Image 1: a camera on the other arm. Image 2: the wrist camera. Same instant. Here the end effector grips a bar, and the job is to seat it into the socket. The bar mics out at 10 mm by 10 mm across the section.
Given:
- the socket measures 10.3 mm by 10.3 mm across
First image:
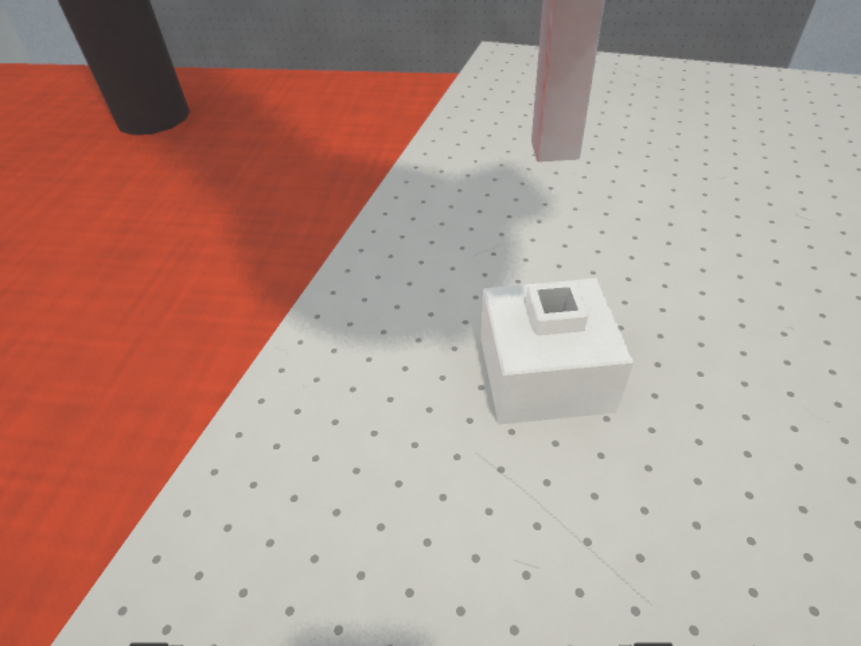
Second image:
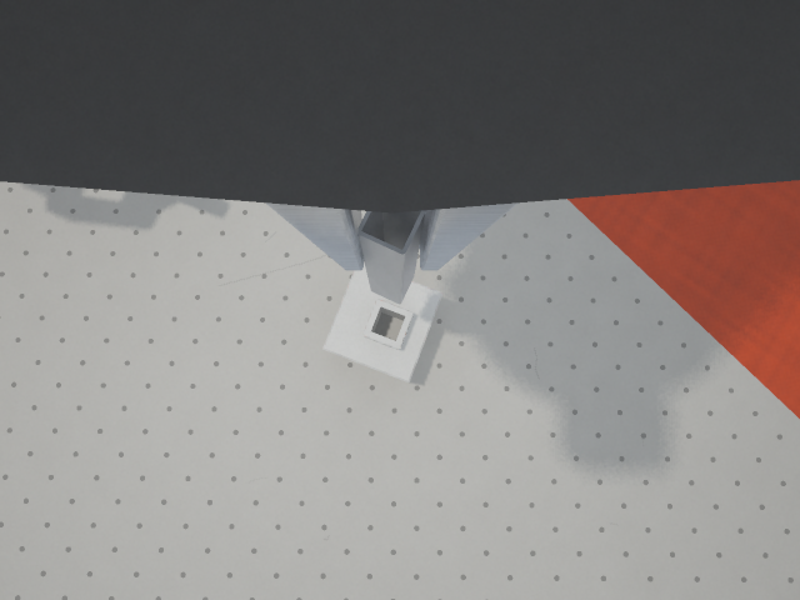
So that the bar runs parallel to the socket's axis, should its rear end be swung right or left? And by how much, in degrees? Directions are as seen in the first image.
1 deg right
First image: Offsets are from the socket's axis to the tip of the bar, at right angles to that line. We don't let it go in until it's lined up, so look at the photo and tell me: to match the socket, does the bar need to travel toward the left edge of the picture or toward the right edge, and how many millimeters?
Toward the right edge, 6.6 mm
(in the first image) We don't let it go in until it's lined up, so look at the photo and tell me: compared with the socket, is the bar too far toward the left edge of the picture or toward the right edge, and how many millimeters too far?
Toward the left edge, 6.6 mm
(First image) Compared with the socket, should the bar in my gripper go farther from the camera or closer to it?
It should go farther from the camera.
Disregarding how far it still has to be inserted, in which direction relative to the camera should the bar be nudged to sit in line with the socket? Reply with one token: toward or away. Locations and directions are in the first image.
away
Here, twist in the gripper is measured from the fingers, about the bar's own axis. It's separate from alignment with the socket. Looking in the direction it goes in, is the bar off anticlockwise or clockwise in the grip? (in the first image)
clockwise
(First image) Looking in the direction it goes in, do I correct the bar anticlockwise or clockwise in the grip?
anticlockwise
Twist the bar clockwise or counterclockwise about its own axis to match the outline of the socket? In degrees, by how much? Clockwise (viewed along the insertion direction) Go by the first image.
4 deg counterclockwise
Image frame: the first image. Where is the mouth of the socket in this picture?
x=557, y=299
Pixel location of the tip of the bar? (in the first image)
x=555, y=149
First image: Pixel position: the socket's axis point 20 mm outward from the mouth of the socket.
x=566, y=248
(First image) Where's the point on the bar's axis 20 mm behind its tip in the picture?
x=565, y=62
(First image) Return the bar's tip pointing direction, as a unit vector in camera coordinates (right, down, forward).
[0.06, 0.68, 0.73]
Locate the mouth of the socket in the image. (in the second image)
x=388, y=323
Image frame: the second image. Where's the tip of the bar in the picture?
x=392, y=282
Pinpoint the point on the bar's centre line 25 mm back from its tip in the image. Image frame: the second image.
x=392, y=264
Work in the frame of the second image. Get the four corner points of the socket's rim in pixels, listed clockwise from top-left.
x=380, y=306, x=405, y=316, x=396, y=341, x=370, y=331
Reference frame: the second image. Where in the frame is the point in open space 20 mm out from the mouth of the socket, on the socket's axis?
x=387, y=318
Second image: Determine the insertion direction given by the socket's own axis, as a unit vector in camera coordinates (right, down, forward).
[0.00, 0.13, 0.99]
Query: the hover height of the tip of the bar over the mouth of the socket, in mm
51.6
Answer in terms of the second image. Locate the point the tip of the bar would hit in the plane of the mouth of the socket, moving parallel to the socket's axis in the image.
x=392, y=304
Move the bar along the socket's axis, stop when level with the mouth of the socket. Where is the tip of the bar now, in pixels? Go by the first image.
x=534, y=304
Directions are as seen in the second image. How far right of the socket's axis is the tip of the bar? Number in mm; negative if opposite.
1.6
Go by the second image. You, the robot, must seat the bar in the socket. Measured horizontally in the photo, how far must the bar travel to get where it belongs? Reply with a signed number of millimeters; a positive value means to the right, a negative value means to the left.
-1.6 mm
